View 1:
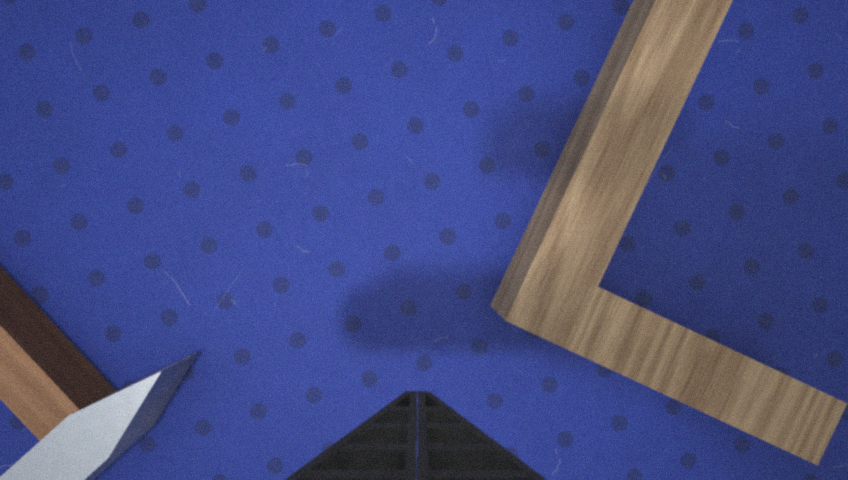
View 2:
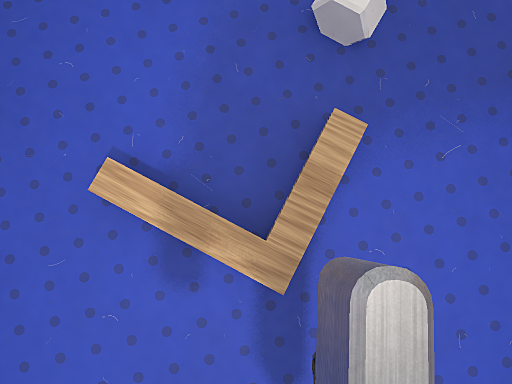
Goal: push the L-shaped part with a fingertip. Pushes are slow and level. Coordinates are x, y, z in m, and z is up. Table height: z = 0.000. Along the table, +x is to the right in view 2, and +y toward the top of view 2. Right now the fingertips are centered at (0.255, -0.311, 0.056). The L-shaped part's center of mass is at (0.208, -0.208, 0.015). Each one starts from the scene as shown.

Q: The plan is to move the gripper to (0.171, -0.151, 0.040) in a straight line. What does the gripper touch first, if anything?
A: Nothing

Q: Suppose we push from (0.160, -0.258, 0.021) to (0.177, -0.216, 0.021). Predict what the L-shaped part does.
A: It slides, and turns clockwise by about 10° (seen from above).

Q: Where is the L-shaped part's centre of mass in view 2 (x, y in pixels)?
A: (245, 208)
